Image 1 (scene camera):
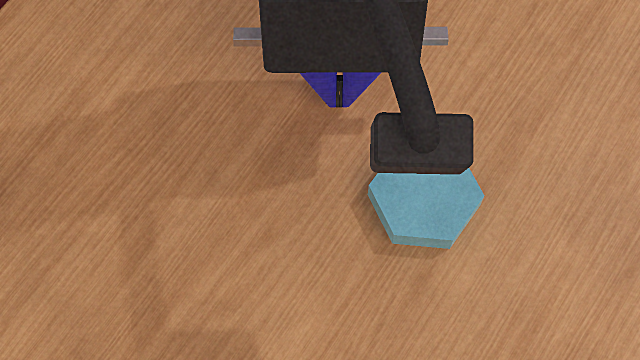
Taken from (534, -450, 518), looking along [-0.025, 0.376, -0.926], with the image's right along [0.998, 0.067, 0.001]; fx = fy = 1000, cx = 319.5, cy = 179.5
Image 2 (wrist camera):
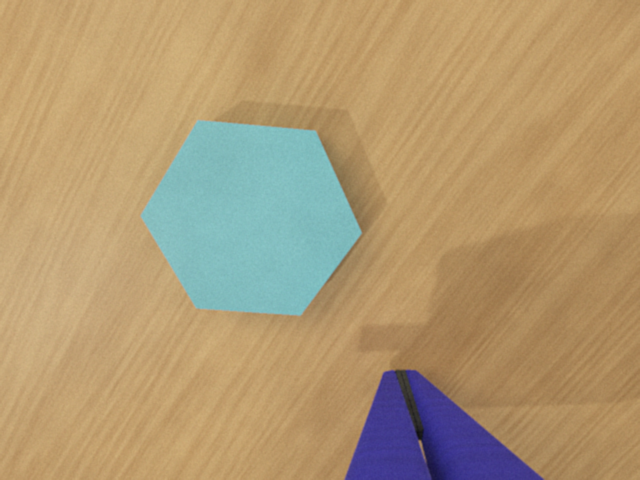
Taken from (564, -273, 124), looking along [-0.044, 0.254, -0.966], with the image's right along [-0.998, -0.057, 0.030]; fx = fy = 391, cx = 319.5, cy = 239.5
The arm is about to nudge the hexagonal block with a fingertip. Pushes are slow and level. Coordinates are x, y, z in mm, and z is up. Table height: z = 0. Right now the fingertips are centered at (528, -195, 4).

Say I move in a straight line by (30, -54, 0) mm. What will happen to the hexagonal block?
It slides, and turns counterclockwise by about 15° (seen from above).
